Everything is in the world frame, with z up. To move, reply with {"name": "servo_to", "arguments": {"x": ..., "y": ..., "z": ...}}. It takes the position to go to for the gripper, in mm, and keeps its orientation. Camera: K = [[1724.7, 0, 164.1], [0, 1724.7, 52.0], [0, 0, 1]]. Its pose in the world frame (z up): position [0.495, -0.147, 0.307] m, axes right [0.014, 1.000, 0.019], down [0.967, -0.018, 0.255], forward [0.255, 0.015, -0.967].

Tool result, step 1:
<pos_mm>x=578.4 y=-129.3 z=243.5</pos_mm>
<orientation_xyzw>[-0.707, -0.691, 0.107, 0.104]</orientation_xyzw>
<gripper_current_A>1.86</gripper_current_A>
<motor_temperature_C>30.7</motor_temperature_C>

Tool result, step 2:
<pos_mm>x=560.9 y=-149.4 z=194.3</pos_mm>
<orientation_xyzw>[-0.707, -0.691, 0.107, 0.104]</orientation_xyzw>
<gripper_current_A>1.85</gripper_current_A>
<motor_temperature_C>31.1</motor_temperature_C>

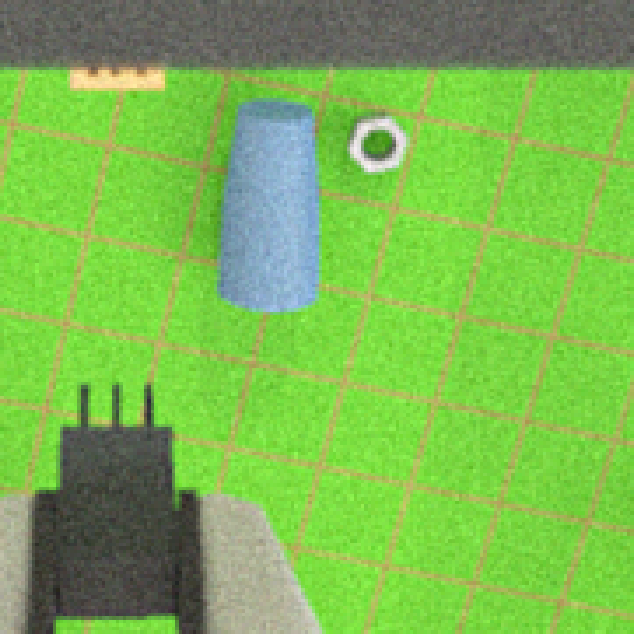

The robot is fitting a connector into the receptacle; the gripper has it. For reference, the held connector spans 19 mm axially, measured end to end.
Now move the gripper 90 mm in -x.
{"name": "servo_to", "arguments": {"x": 470.9, "y": -149.4, "z": 194.3}}
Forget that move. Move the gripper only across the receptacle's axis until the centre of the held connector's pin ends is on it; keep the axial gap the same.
{"name": "servo_to", "arguments": {"x": 560.9, "y": -149.4, "z": 194.3}}
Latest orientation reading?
[-0.707, -0.691, 0.107, 0.104]
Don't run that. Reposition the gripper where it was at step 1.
{"name": "servo_to", "arguments": {"x": 578.4, "y": -129.3, "z": 243.5}}
